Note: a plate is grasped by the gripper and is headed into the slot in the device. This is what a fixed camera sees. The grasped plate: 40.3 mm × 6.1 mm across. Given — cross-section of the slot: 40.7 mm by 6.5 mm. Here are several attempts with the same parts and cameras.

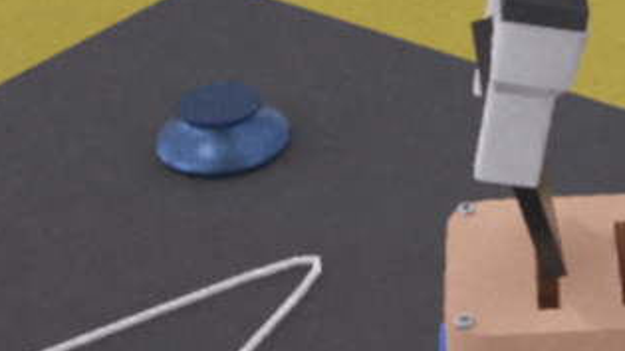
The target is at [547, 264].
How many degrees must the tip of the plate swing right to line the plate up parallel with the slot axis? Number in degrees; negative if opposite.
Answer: -13.4

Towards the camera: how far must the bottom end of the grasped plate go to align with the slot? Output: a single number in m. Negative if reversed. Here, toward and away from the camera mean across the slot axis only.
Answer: +0.0073

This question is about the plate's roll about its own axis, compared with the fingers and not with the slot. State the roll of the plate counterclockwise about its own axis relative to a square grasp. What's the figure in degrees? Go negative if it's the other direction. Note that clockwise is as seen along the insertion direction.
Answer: +0.7

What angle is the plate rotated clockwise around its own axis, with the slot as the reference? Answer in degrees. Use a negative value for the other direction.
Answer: -4.1

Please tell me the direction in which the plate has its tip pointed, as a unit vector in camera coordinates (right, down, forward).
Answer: [0.21, 0.78, 0.59]

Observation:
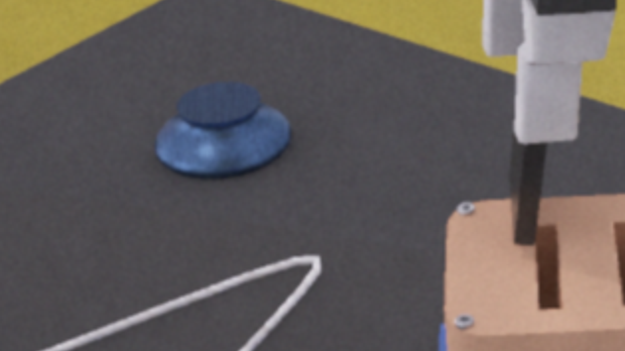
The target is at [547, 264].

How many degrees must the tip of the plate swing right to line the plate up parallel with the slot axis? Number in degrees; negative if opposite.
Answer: +7.4

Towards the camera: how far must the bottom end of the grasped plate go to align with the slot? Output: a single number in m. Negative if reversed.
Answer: +0.0252

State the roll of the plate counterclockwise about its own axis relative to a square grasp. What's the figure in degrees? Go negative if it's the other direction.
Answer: -9.2

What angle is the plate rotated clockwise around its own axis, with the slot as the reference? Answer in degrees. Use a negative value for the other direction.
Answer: -0.9

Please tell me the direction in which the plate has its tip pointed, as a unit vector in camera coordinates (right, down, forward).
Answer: [-0.13, 0.90, 0.41]

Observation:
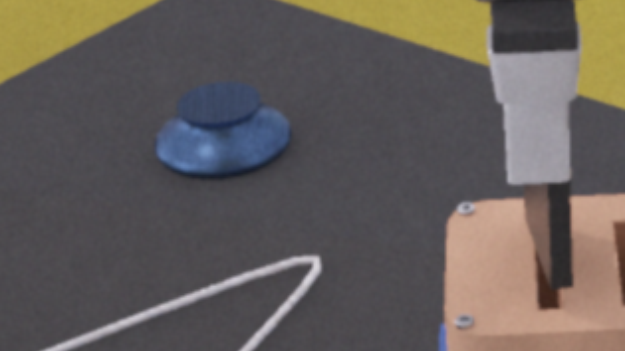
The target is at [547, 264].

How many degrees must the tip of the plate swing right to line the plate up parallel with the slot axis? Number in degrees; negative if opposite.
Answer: -0.4

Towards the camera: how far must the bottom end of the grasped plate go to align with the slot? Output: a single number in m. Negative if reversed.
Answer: 0.0000

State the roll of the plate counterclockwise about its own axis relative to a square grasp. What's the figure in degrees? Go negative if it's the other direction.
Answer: +9.1

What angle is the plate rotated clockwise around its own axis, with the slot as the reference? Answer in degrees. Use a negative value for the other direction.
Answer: -9.1

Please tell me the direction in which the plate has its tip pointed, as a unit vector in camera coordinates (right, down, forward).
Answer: [0.01, 0.92, 0.39]

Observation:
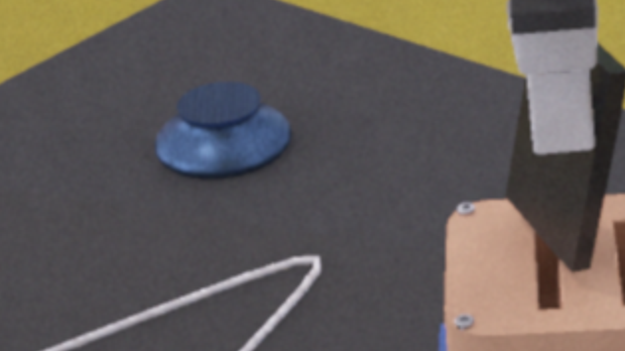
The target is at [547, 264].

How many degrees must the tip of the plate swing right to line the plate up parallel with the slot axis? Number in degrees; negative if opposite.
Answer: +10.2

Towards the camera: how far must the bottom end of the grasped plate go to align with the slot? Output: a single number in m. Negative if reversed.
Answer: +0.0093

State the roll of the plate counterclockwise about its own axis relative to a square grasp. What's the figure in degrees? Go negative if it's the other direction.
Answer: +26.6

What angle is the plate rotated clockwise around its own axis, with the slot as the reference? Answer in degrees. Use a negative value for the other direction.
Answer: -26.8

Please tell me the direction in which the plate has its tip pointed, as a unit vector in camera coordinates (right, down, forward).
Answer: [-0.18, 0.89, 0.42]

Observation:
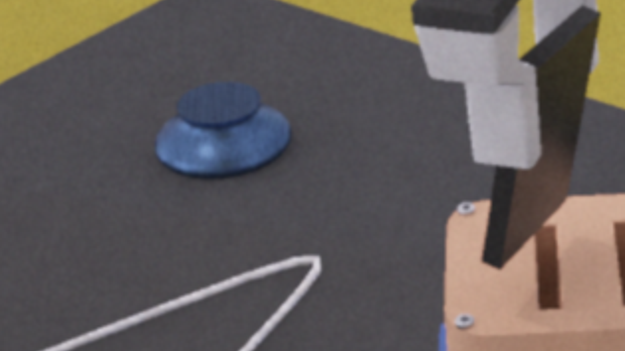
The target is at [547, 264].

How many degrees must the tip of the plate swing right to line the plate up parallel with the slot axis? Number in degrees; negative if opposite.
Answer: +9.6

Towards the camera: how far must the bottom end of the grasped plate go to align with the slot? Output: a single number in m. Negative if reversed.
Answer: -0.0005

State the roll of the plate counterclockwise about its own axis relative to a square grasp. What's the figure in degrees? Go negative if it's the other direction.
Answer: -8.4

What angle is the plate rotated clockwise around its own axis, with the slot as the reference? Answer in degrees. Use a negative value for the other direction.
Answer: +28.9

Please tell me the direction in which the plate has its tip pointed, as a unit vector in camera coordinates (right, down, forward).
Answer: [-0.18, 0.87, 0.47]

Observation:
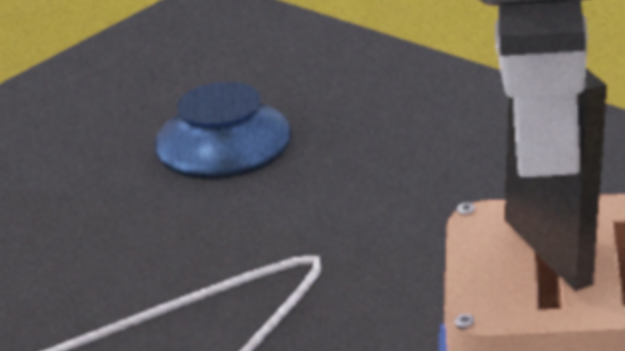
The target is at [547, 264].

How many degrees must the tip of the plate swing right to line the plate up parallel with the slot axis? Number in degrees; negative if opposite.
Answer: +3.9

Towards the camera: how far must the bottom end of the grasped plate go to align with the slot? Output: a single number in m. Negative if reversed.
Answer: +0.0024

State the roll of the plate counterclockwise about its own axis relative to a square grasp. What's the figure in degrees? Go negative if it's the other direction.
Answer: +28.1

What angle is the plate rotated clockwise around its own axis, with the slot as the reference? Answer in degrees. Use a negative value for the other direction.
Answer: -28.2

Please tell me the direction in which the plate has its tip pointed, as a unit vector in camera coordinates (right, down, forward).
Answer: [-0.07, 0.90, 0.43]
